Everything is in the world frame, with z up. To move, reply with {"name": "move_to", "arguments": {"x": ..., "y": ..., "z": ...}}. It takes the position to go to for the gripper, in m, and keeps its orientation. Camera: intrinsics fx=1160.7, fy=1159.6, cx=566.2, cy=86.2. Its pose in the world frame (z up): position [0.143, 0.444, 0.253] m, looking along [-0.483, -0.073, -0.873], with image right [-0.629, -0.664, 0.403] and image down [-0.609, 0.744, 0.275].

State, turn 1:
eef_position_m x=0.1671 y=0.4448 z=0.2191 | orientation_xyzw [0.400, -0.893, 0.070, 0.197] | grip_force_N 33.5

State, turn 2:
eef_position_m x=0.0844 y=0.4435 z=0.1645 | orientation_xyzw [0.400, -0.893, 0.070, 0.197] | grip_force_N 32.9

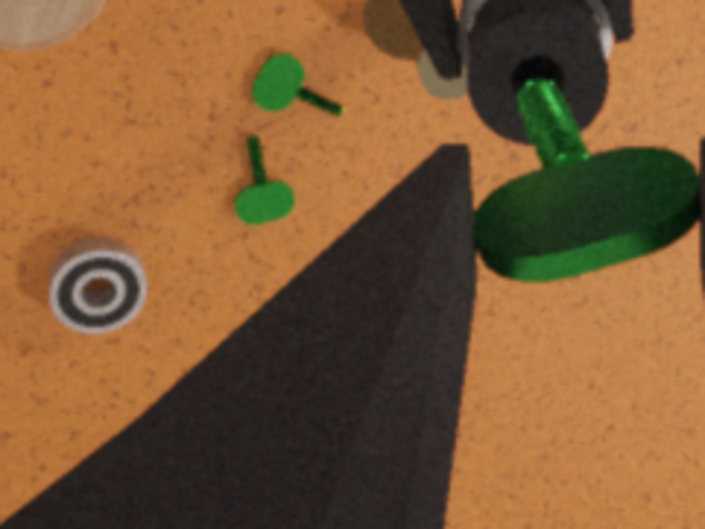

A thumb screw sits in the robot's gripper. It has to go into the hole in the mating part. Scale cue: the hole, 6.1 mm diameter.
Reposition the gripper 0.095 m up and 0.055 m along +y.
{"name": "move_to", "arguments": {"x": 0.0844, "y": 0.4985, "z": 0.2595}}
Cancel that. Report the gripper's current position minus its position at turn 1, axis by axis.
x=-0.0827 y=-0.0013 z=-0.0546
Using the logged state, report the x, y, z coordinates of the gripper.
x=0.0844 y=0.4435 z=0.1645
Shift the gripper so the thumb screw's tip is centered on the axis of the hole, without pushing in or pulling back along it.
{"name": "move_to", "arguments": {"x": 0.0853, "y": 0.4427, "z": 0.1646}}
